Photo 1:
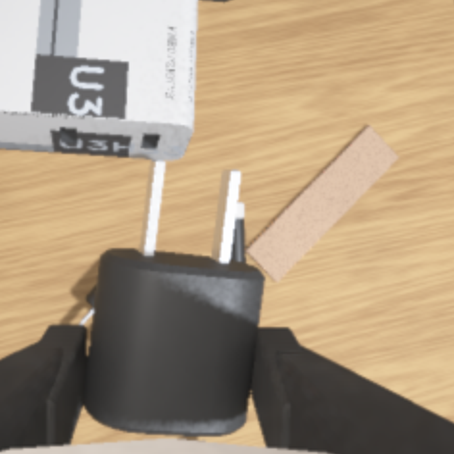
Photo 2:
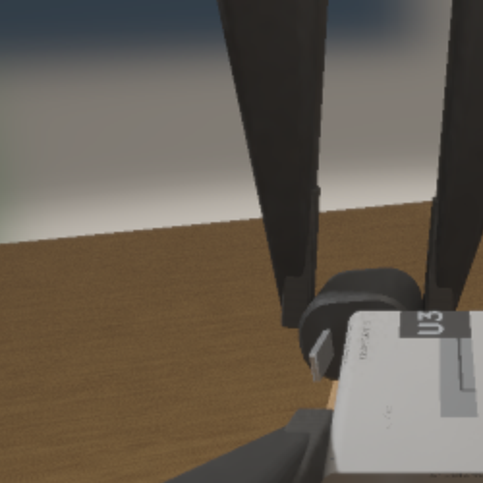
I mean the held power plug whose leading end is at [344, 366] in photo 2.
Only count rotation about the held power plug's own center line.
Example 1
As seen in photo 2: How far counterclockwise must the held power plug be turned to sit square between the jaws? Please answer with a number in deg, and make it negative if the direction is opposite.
-11
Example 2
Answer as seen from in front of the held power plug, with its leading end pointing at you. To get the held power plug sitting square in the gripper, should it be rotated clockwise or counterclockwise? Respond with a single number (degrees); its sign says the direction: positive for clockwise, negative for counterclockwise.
11
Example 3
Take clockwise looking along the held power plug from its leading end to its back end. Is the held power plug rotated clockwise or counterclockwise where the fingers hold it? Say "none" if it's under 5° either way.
counterclockwise
